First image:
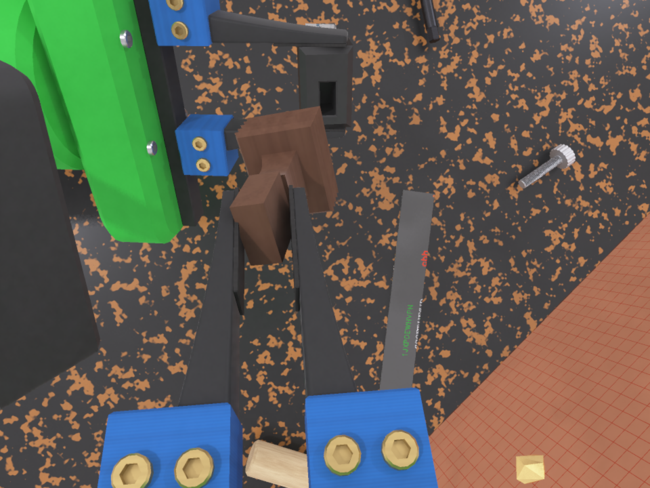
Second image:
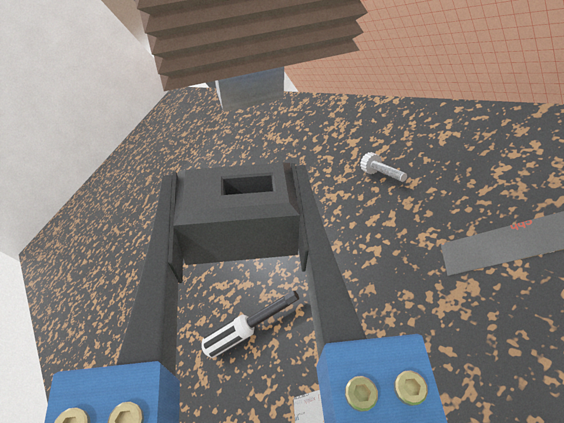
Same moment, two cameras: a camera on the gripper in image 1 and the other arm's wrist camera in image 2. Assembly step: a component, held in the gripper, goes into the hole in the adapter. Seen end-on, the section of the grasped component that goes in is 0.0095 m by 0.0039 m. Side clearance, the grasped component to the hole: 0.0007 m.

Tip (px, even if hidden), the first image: (302, 137)
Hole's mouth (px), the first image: (327, 99)
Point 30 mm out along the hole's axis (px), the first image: (339, 133)
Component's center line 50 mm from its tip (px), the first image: (256, 235)
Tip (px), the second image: (250, 97)
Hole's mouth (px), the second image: (247, 183)
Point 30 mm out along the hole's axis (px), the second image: (235, 50)
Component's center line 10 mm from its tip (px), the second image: (246, 40)
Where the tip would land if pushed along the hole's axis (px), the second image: (259, 215)
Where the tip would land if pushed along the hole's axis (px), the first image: (297, 106)

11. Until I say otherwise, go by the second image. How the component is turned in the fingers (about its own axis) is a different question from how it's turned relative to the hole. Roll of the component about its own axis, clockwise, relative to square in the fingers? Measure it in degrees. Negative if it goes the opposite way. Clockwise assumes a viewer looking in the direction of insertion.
-12

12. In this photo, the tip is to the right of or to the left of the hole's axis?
Right

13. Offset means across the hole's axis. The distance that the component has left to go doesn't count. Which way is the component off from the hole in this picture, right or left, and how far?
Right, 1.8 mm

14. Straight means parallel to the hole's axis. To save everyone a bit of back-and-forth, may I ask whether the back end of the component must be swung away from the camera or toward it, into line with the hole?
Away

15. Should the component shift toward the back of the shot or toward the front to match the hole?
Toward the back

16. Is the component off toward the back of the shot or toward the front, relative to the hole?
Toward the front

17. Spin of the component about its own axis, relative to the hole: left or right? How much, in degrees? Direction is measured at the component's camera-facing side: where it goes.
Right, 11 degrees

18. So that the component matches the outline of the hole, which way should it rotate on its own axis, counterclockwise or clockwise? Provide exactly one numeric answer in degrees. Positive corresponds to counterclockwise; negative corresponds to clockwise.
-11

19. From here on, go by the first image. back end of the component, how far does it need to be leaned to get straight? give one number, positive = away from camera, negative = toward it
+3°
